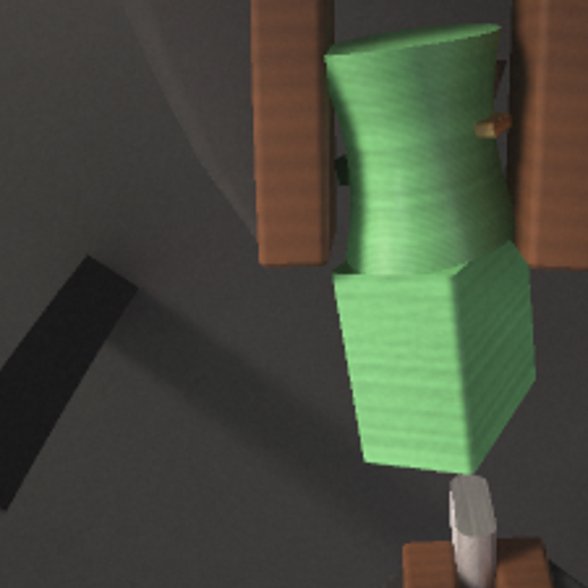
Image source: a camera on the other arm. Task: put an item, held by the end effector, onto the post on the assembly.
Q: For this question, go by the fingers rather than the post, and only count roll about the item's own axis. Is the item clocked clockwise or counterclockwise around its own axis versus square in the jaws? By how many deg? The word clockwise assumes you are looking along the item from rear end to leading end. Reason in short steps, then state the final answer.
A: Across its leading end, its midline runs from (404, 412) to (508, 423)
Square in the fingers, that would run from (399, 423) to (510, 411)
So it's rolled about 25° clockwise
So: 25 deg clockwise
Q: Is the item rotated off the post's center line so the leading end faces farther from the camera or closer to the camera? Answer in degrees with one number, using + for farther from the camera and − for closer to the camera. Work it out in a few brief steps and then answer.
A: If it were straight, the item would be seen about 65° from end-on
It's seen about 62° from end-on
Its rear end leans 65 - 62 = 3° closer to the camera, so its leading end points farther from the camera
So: 3
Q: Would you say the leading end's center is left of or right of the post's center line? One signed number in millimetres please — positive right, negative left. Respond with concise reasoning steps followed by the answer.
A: Leading end at (455, 417), post at (472, 504)
Gap along the axis ≈ 12.3 mm
Pushed straight on, it lands at (457, 509)
Its miss has a component of 15.2 px left
Scale that way ≈ 8.25 px/mm
Offset = 15.2 / 8.25 = 1.8 mm
So: -1.8
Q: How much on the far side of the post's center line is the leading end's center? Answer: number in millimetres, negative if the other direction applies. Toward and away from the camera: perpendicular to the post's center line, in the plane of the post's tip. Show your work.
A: Leading end at (455, 417), post at (472, 504)
Gap along the axis ≈ 12.3 mm
Pushed straight on, it lands at (457, 509)
Its miss has a component of 5.3 px closer to the camera
Scale that way ≈ 4.19 px/mm
Offset = 5.3 / 4.19 = 1.3 mm
So: -1.3
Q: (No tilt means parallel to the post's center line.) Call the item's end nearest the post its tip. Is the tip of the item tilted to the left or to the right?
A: The tip is tilted to the right.
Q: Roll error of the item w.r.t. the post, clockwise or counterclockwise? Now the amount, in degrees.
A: 25 deg clockwise
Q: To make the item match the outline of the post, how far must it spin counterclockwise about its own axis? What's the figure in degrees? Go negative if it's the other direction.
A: 25
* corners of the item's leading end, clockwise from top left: (440, 369), (537, 378), (473, 477), (361, 463)
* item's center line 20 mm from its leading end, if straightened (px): (449, 247)
